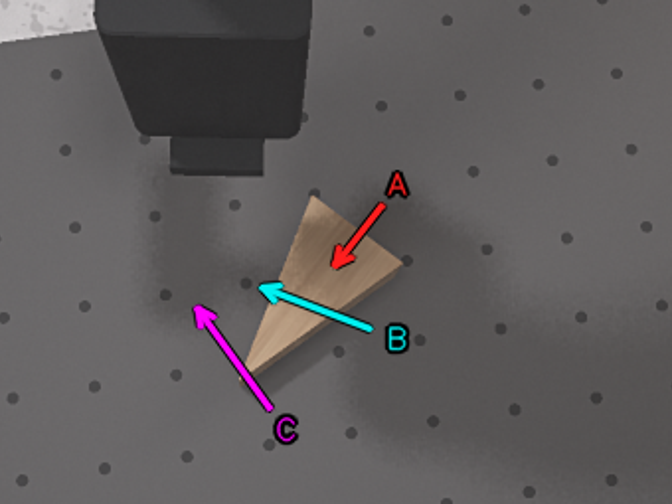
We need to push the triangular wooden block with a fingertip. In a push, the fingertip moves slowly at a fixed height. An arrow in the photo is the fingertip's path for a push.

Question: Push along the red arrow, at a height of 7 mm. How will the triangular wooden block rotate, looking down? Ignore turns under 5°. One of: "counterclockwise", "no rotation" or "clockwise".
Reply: no rotation
